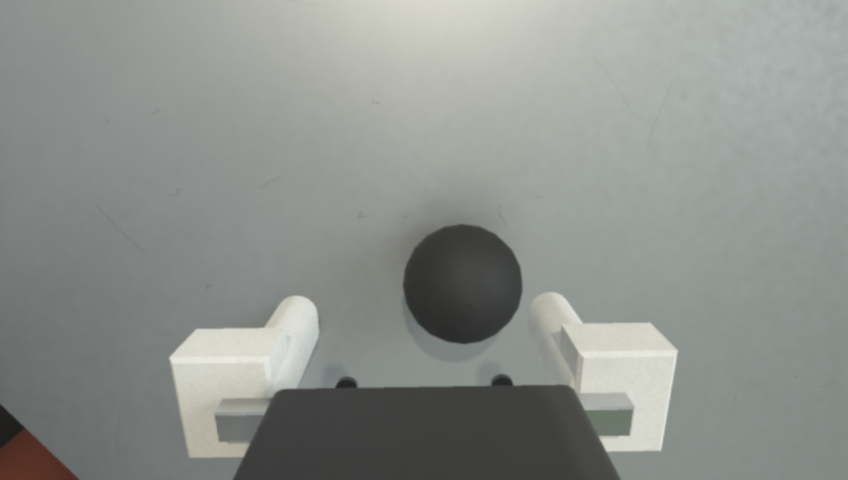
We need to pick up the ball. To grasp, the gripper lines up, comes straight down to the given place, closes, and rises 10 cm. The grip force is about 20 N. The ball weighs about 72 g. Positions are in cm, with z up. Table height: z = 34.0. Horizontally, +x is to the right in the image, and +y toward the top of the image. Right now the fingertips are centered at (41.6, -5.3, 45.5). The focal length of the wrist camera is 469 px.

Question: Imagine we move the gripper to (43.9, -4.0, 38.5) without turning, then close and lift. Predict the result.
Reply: The fingers miss it, and close on air.
